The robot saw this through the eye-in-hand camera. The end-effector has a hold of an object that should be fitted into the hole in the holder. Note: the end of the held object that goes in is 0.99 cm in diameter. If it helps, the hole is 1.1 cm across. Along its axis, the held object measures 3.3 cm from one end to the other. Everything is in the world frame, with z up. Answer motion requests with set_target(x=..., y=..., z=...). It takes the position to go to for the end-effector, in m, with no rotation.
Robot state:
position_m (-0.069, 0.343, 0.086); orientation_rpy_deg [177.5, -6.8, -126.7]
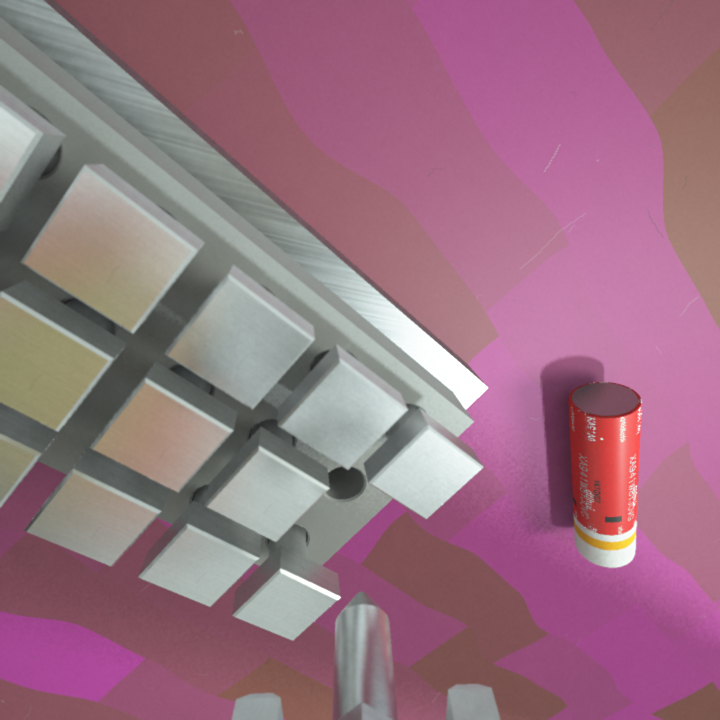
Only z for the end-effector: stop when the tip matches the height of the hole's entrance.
set_target(x=-0.069, y=0.343, z=0.054)
